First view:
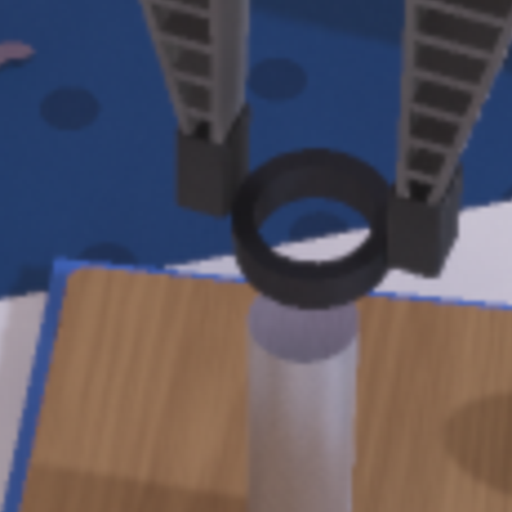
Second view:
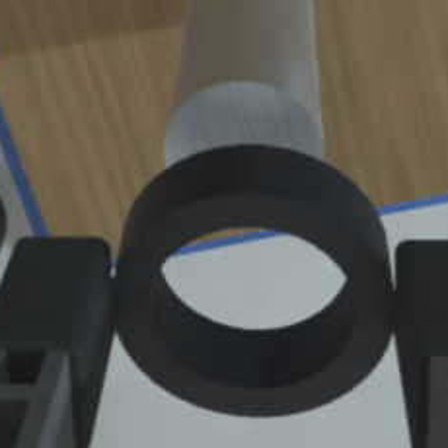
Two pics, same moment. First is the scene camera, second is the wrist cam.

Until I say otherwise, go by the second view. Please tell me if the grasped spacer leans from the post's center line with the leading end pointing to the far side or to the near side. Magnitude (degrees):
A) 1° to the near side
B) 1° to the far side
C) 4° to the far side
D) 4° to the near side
D
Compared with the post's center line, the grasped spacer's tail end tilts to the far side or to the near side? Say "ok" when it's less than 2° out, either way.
Far side
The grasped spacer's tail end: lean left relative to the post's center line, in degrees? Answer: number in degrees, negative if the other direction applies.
0
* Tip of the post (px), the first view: (303,319)
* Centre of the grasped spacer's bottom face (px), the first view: (315,244)
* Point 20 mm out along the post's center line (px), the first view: (305,237)
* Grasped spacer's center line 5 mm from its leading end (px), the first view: (314,225)
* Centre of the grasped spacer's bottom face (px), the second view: (253,254)
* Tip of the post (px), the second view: (242,153)
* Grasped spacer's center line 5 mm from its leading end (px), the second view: (252,289)
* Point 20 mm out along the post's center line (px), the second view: (236,259)
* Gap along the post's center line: 1.9 cm
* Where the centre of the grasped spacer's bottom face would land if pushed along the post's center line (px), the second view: (257,154)
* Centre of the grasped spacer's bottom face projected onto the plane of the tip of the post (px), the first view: (312,322)
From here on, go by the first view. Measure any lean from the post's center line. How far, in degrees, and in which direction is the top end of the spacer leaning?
2° to the left
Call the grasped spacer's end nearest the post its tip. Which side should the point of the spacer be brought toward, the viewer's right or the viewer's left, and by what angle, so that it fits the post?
The viewer's left, 2°
